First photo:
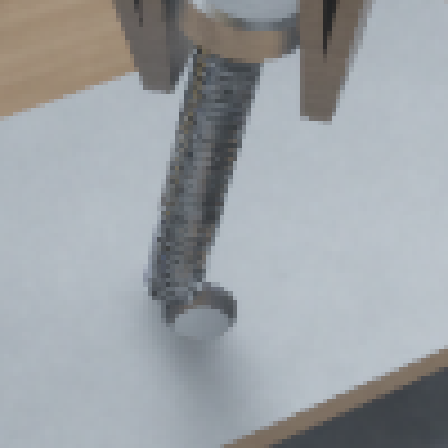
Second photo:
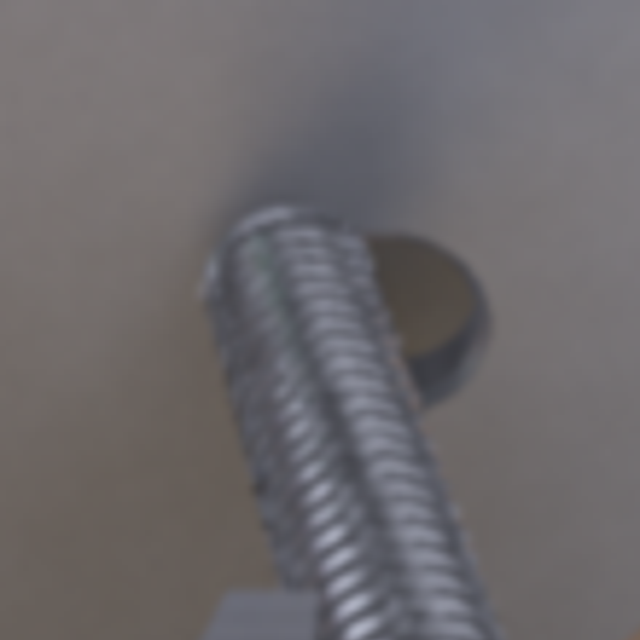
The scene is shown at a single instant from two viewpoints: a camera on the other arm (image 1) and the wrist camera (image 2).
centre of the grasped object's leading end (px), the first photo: [172, 282]
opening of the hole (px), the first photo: [200, 310]
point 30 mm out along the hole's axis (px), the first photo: [190, 139]
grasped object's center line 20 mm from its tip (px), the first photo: [197, 182]
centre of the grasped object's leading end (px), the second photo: [285, 277]
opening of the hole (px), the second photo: [387, 324]
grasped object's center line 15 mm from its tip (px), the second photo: [339, 452]
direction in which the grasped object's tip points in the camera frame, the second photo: [-0.21, -0.32, 0.92]
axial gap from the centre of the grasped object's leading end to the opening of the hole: 1 mm
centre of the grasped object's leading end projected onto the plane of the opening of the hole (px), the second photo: [286, 268]
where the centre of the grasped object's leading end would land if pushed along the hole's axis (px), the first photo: [173, 287]

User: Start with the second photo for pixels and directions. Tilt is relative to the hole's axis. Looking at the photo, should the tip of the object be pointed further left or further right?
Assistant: It should be pointed further right.

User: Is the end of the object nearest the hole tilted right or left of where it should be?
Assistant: left

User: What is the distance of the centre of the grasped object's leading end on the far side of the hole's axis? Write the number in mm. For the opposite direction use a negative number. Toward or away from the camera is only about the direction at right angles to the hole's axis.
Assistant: -2

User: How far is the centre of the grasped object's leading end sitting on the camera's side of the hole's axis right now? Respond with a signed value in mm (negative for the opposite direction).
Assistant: 2

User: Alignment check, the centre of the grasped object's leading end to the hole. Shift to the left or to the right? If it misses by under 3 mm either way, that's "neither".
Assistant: right

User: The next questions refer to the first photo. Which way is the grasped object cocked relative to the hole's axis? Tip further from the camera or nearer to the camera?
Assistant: further
